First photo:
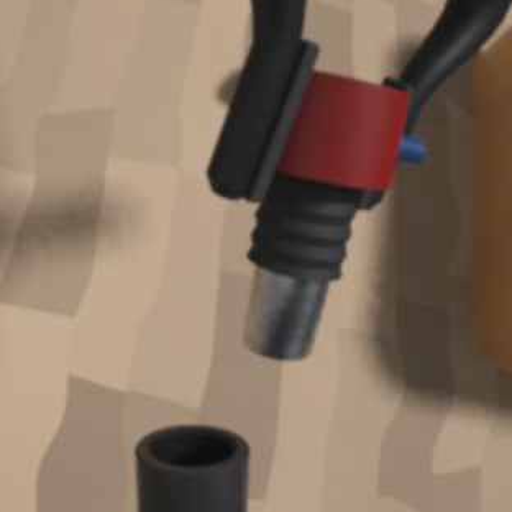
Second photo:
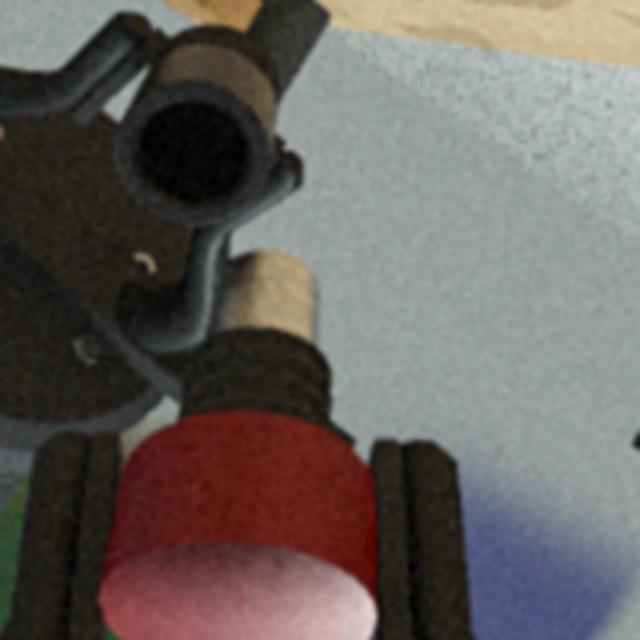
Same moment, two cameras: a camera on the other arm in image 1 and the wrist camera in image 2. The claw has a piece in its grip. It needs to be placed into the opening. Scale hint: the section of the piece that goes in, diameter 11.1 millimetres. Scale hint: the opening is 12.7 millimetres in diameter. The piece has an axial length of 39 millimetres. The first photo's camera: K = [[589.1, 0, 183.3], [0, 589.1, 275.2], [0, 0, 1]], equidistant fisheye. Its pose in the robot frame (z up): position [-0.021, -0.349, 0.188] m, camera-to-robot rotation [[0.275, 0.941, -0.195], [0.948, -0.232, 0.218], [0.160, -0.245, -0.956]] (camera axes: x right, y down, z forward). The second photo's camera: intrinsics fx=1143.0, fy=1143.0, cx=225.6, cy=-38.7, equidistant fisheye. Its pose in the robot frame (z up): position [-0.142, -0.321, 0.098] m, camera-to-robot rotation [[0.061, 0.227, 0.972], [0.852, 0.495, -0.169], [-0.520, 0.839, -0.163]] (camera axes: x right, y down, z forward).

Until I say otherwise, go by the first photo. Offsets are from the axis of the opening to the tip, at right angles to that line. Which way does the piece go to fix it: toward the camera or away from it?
Toward the camera, 1.7 mm.

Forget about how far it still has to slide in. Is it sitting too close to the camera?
No

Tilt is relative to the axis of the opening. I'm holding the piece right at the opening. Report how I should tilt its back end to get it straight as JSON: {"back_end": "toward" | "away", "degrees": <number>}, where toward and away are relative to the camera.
{"back_end": "away", "degrees": 9}

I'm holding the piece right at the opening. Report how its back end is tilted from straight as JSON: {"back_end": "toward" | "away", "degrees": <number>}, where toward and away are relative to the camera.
{"back_end": "toward", "degrees": 9}

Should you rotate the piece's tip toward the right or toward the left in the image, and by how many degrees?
Toward the right, 10°
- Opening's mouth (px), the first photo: (192, 446)
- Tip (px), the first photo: (275, 344)
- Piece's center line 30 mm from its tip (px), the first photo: (319, 144)
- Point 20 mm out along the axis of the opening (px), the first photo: (192, 321)
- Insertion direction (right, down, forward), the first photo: [0.00, 0.99, 0.16]
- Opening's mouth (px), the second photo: (191, 155)
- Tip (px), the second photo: (266, 288)
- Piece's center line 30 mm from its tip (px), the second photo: (245, 525)
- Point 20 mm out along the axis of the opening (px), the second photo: (165, 232)
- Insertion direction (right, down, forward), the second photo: [0.10, -0.22, 0.97]
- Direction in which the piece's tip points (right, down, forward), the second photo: [0.08, -0.44, 0.90]
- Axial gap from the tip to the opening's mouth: 16.2 mm
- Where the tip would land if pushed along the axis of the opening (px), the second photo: (275, 220)
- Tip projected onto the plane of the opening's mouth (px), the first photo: (271, 443)

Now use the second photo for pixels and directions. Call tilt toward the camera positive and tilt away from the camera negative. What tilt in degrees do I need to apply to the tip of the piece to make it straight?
-13°

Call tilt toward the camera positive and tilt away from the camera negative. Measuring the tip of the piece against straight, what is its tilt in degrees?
+13°
